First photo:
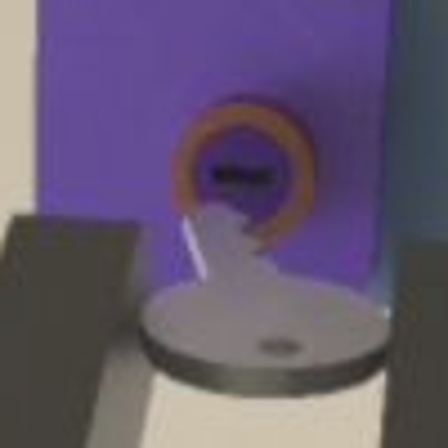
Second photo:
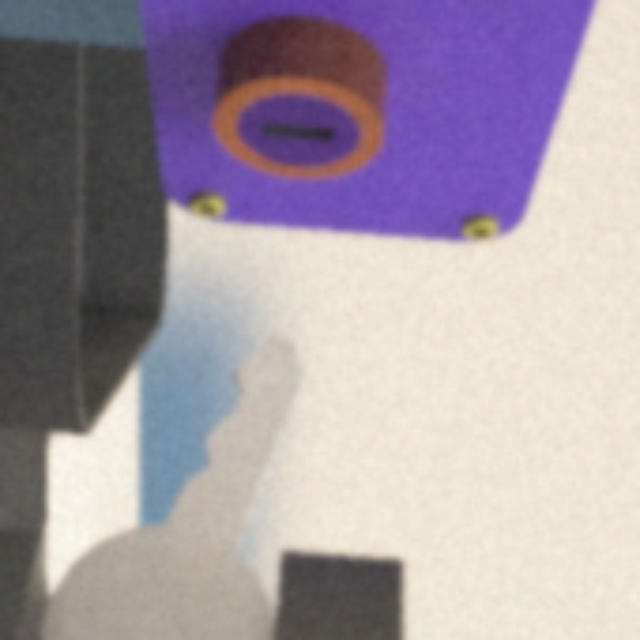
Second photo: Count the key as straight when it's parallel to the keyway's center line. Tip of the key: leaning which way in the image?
Right

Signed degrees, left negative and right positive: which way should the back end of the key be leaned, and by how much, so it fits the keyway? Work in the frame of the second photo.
+16°

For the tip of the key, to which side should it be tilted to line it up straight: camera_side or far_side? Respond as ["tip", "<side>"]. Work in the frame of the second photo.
["tip", "camera_side"]

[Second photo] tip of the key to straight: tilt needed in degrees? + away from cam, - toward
-3°

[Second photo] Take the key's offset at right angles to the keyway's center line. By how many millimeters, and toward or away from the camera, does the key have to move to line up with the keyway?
1 mm toward the camera.

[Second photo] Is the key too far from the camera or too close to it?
Too far from the camera, by 1 mm.

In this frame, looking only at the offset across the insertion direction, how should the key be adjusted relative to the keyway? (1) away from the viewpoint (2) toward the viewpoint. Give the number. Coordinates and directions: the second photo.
2
